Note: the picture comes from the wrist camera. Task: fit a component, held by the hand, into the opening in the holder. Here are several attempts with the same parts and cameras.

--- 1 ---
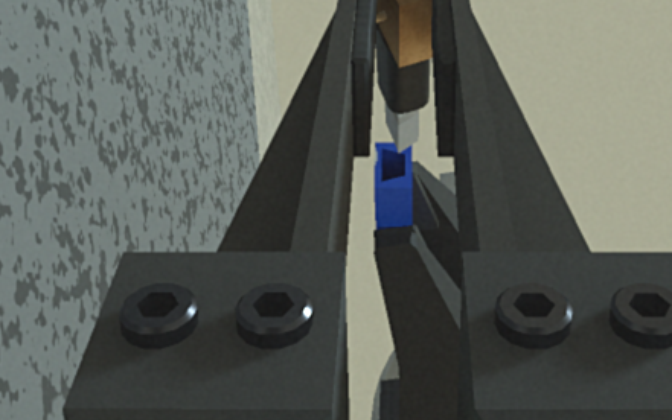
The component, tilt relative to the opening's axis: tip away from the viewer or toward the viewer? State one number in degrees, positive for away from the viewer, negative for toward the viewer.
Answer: 0.0
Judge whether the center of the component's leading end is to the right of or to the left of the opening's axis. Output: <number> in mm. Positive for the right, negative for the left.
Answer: 1.8
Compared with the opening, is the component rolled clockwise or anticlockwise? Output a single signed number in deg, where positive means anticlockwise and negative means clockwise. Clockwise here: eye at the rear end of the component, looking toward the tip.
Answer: 20.3
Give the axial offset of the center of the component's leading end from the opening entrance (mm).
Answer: 11.9 mm

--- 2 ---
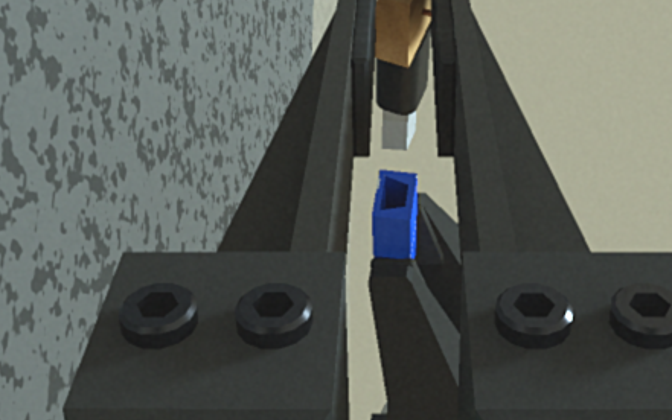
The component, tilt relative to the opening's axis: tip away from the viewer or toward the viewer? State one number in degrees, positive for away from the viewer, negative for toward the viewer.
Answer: 0.3
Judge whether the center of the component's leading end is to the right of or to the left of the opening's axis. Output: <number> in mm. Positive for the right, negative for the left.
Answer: 0.9
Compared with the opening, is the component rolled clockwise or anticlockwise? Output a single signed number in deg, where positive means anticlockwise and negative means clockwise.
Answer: -12.9
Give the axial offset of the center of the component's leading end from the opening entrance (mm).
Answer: 10.8 mm
